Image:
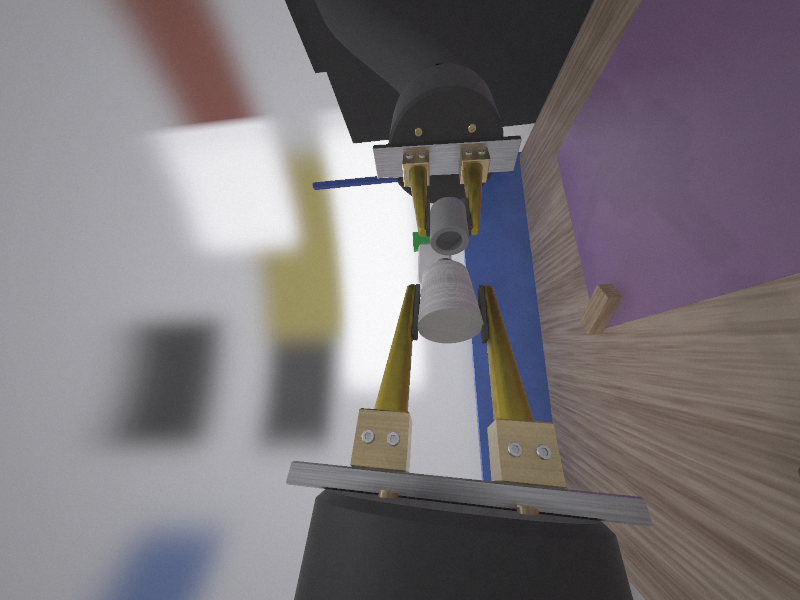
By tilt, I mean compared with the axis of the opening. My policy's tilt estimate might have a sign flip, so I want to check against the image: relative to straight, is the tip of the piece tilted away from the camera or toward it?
The tip is tilted away from the camera.

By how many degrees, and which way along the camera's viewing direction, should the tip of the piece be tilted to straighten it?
2° toward the camera

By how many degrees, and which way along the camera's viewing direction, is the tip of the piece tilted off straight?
2° away from the camera

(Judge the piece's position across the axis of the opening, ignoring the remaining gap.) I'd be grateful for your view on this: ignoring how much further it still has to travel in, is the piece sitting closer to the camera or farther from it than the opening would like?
farther

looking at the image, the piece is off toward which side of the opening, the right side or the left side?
the left side

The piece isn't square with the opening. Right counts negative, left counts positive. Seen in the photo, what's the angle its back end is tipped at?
-2°

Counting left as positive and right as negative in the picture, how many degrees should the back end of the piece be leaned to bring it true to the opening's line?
2°

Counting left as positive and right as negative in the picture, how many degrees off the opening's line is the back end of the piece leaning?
-2°
